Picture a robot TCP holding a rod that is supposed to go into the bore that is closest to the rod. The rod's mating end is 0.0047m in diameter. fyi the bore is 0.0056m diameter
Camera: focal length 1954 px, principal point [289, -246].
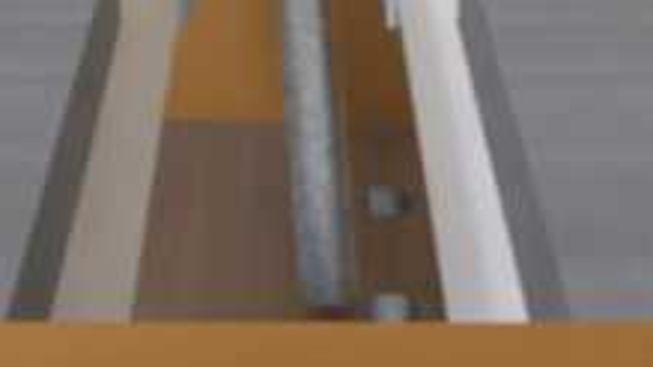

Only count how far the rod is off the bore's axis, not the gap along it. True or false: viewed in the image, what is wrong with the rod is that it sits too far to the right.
False

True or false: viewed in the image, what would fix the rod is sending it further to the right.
True

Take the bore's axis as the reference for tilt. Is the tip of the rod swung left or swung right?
It's swung right.

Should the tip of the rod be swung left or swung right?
It should be swung left.
